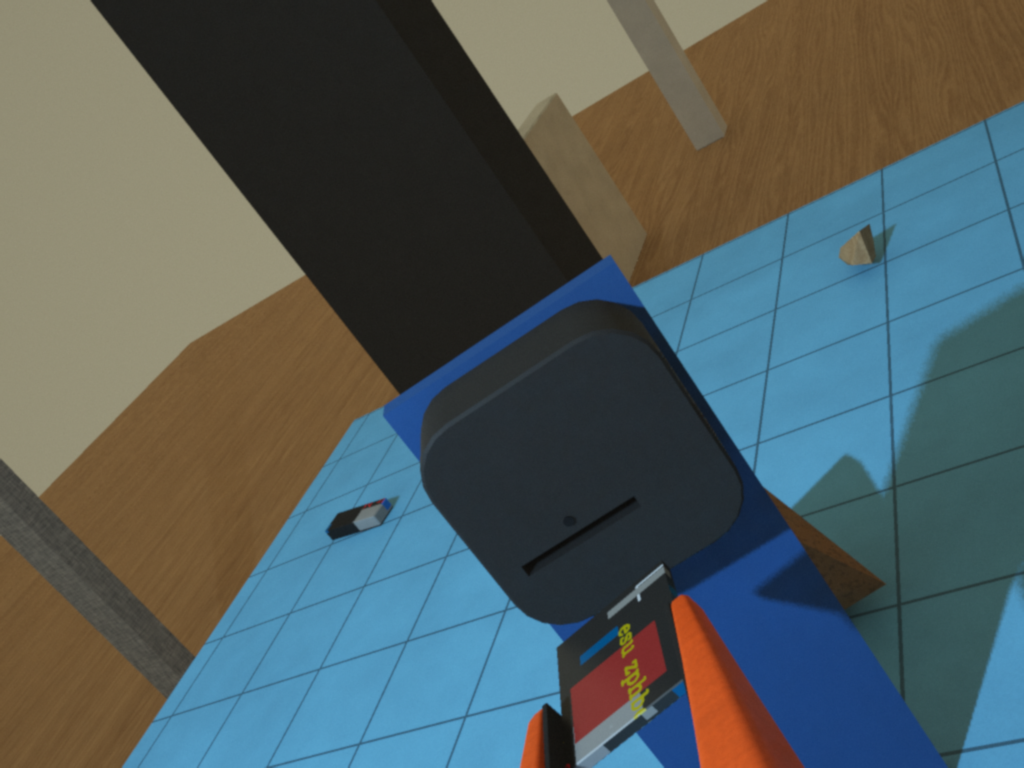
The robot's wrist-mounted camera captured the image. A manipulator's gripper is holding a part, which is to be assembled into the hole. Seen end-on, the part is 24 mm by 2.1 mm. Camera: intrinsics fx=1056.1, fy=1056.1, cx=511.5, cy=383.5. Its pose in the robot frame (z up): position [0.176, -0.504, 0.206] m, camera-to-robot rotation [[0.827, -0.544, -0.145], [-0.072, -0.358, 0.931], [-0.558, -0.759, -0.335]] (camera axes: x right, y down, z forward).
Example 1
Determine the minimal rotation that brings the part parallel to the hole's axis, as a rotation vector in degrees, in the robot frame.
[4, 0, 2]
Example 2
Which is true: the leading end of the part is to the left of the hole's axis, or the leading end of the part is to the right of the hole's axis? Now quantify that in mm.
right, 2.0 mm
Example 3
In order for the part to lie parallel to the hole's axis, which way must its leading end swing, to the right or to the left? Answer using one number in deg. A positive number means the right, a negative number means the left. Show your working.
Leading end at (612,607)
30 mm back along its center line: (631,718)
If it were straight, that would be at (646,724)
The difference has a component of 12.7 px to the left
At about 7.05 px/mm, that's 12.7 / 7.05 = 1.8 mm
Its tail end leans asin(1.8 / 30) = 3° that way, so its leading end points to the right
=> -3
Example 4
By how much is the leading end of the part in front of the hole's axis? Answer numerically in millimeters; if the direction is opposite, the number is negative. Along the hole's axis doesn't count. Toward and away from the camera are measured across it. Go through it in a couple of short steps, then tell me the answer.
Leading end at (612,607), hole at (580,536)
Gap along the axis ≈ 16.6 mm
Pushed straight in, it lands at (597,557)
Its miss has a component of 24.5 px away from the viewer
Scale that way ≈ 4.77 px/mm
Offset = 24.5 / 4.77 = 5.1 mm
=> -5.1
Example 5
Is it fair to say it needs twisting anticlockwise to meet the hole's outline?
No
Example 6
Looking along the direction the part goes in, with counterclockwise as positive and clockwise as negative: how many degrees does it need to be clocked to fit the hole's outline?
-10°
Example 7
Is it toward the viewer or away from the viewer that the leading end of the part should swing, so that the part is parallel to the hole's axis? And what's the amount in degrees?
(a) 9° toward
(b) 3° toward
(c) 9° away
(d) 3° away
b
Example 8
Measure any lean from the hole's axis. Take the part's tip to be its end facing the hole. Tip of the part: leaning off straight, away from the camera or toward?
Away
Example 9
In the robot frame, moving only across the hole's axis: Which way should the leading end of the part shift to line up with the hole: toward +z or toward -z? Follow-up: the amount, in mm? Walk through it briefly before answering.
Move to the right ≈ -2.0 mm, along [0.95, 0.00, -0.32]
Move away from the viewer ≈ -5.1 mm, along [-0.32, 0.00, -0.95]
z: -2.0 × -0.32 + -5.1 × -0.95 = 5.5 mm
=> +z, 5.5 mm
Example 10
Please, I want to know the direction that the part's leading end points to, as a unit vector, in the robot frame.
[0.04, 1.00, -0.07]
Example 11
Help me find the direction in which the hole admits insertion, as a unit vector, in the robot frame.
[0.00, 1.00, 0.00]
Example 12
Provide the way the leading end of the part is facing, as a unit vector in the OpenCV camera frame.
[0.00, -0.32, 0.95]
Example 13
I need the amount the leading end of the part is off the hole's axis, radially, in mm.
5.5 mm
